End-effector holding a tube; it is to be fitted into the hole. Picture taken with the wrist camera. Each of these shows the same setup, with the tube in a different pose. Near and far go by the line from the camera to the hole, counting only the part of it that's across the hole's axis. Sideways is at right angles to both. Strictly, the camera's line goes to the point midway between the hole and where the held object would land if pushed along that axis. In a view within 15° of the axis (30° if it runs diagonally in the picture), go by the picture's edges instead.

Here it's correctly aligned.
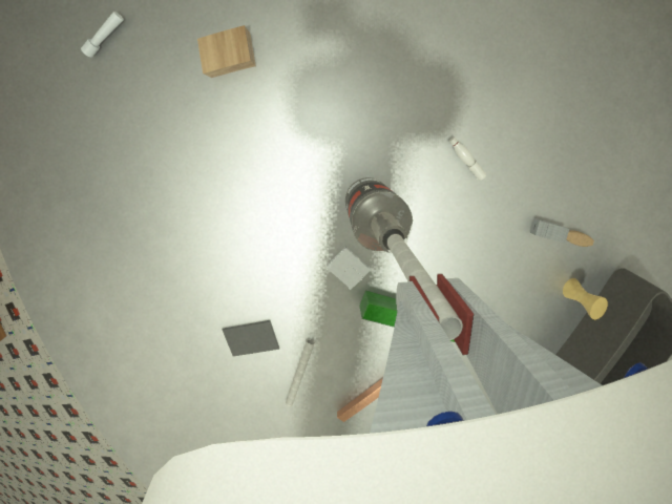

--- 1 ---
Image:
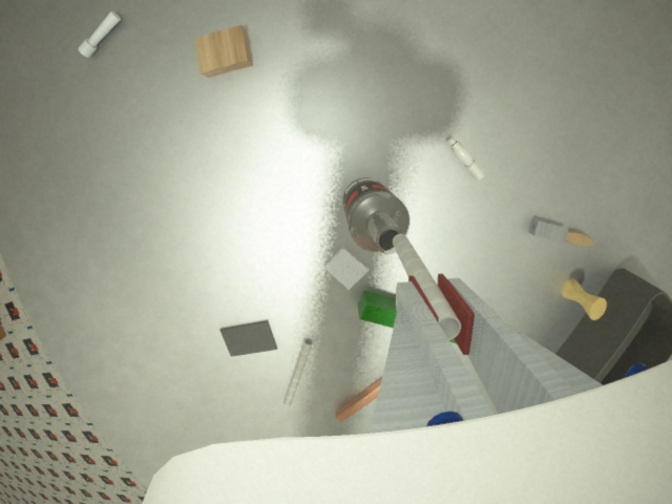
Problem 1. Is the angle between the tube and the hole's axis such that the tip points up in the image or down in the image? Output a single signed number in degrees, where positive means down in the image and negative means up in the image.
0
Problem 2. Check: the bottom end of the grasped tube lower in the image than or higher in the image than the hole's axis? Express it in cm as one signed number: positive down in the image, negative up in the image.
-0.03
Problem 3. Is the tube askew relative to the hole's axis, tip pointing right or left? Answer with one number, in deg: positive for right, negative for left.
2
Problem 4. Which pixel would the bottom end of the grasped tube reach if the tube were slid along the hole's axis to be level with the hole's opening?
x=399, y=239
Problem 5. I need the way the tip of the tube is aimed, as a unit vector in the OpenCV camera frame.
[0.01, -0.32, 0.95]
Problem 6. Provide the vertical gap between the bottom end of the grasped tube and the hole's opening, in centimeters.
0.29 cm

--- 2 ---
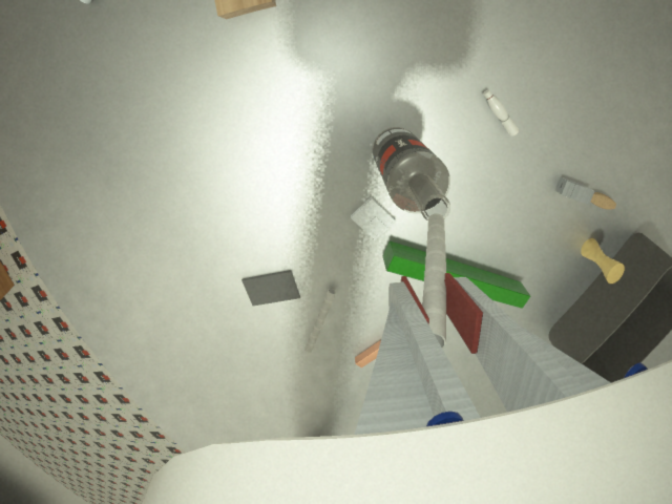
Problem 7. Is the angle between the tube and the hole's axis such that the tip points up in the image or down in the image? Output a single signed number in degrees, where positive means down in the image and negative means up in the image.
0
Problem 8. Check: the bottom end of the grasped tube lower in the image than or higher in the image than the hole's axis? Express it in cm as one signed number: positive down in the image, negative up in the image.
0.53
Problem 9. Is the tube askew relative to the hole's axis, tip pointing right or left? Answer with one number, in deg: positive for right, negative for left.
15
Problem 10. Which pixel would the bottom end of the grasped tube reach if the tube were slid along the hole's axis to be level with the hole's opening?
x=435, y=219
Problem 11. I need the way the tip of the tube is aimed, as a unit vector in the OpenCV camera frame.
[0.25, -0.49, 0.84]
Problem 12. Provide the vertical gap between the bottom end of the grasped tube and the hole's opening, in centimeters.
0.19 cm

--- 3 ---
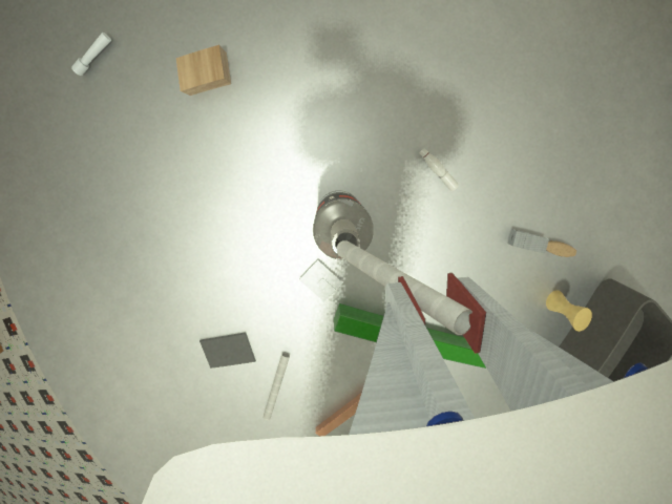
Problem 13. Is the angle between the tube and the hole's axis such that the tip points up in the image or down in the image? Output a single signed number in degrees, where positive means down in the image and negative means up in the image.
-2
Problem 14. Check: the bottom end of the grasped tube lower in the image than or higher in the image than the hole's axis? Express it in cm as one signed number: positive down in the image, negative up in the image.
0.01
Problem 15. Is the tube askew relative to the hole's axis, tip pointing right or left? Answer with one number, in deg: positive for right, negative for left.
-22
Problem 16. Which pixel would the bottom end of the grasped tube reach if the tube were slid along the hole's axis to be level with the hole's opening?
x=343, y=243
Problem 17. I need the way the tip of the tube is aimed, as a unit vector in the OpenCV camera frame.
[-0.39, -0.26, 0.88]
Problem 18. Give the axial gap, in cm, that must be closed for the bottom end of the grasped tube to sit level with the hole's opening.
Can't tell exactly when looking along the axis: probably 0.60 to 2.40 cm. A side view would settle it.

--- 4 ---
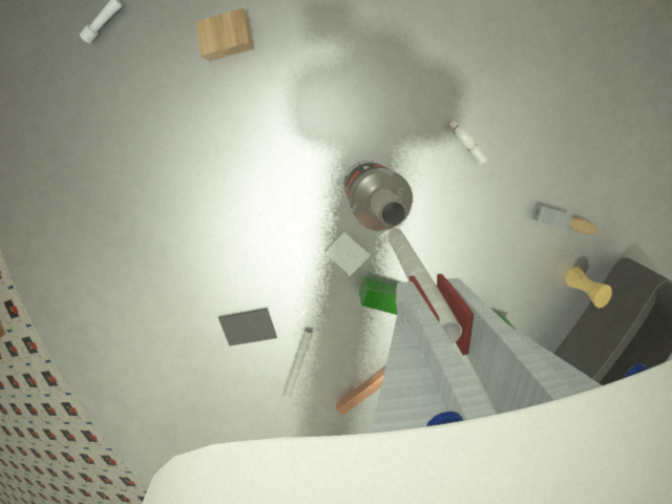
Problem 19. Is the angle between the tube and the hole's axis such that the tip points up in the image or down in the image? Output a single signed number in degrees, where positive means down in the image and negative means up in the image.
-3
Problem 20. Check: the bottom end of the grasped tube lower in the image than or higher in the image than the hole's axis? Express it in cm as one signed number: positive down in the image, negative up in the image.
1.01
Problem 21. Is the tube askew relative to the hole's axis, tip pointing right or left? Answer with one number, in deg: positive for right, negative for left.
0
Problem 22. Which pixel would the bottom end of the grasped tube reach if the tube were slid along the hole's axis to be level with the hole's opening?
x=394, y=234
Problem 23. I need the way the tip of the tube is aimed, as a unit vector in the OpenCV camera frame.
[-0.03, -0.37, 0.93]
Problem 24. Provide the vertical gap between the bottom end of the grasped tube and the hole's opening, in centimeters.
0.18 cm

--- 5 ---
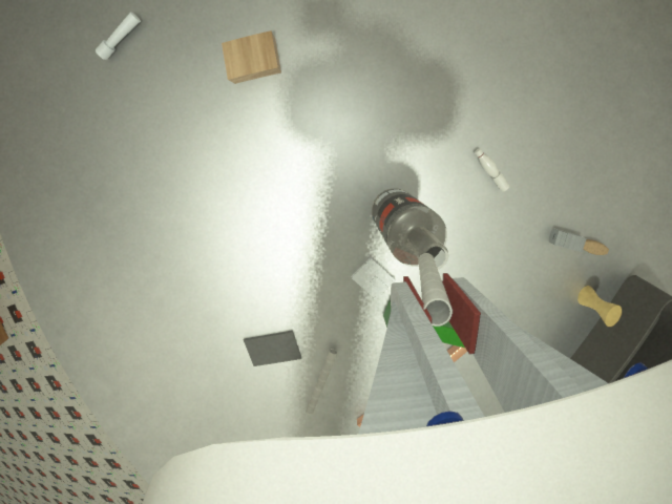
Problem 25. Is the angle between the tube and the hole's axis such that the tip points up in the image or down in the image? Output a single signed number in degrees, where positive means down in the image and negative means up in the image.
10
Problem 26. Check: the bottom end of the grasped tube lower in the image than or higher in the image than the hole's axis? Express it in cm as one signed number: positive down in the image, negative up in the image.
0.15
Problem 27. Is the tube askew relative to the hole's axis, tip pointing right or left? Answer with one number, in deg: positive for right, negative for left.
14
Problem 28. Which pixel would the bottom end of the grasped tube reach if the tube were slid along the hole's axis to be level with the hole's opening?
x=425, y=260
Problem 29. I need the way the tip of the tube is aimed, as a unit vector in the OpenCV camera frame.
[0.21, -0.14, 0.97]
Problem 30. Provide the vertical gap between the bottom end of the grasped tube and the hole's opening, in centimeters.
0.13 cm

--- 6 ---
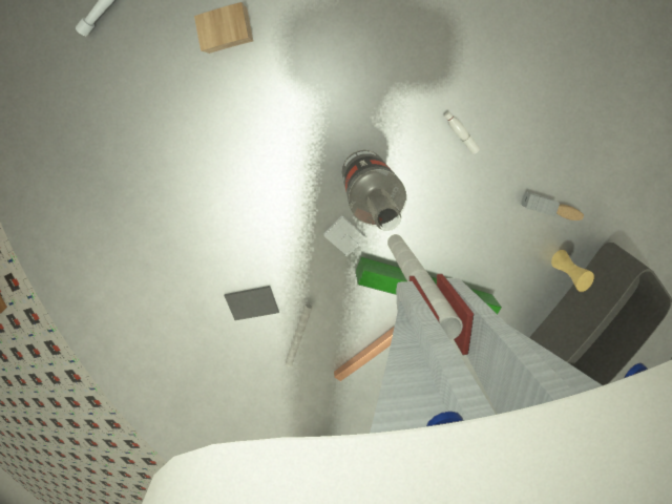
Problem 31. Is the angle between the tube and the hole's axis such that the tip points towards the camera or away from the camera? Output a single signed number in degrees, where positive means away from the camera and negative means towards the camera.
7
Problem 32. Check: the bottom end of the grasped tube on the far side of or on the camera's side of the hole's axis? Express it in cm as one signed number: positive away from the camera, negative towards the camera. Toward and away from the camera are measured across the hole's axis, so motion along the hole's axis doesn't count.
0.44
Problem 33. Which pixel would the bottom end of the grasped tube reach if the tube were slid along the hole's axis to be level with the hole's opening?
x=388, y=227
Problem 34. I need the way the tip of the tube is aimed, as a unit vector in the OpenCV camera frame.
[-0.03, -0.31, 0.95]
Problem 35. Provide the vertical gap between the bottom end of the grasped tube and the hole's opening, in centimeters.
1.91 cm

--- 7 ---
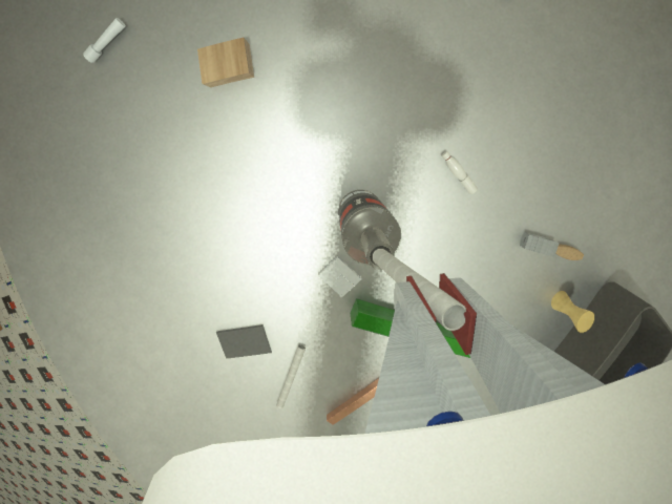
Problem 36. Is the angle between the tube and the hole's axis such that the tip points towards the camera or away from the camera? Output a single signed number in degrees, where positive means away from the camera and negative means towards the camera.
4
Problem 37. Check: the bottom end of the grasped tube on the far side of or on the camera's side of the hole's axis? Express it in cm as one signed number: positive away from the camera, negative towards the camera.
-0.36
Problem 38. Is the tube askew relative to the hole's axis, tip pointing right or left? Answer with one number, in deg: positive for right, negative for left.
-8
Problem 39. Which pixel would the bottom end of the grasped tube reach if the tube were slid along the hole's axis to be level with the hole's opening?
x=377, y=250
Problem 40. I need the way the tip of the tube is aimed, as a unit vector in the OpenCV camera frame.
[-0.13, -0.19, 0.97]
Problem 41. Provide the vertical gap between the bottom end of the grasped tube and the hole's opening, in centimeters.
0.98 cm
